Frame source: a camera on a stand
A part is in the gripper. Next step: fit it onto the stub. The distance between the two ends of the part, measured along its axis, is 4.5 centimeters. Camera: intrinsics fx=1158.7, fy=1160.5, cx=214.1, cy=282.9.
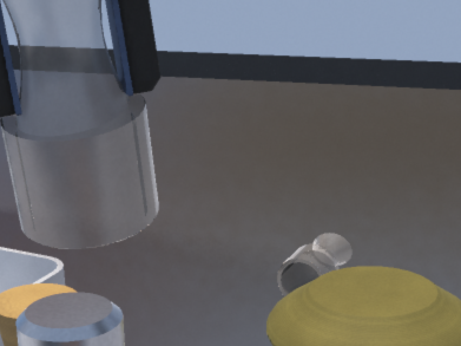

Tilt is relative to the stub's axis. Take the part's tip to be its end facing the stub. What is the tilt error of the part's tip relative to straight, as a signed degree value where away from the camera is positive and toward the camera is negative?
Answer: +7.5°
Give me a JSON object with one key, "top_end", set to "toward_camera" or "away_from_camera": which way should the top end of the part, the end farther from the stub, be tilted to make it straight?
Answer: {"top_end": "away_from_camera"}
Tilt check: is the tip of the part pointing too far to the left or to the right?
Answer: right
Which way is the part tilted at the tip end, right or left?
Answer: Right
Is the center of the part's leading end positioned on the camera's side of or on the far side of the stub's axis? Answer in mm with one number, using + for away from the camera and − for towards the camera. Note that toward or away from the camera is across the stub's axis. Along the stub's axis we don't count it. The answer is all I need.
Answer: 6.0
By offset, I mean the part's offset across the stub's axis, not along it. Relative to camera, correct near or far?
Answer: Near
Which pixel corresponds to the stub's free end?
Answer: (68, 309)
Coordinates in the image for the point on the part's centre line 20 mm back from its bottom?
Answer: (72, 109)
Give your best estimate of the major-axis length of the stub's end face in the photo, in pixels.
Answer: 88
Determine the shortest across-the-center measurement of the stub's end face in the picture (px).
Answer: 36
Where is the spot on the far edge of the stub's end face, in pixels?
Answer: (67, 292)
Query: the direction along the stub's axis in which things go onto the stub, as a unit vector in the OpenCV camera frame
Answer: [0.03, 0.92, 0.39]
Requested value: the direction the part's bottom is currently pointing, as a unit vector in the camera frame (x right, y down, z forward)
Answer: [0.09, 0.85, 0.52]
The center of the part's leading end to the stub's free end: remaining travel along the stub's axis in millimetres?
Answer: 15.0 mm
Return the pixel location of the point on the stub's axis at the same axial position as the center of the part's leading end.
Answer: (62, 229)
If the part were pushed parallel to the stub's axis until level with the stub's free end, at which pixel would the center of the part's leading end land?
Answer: (95, 294)
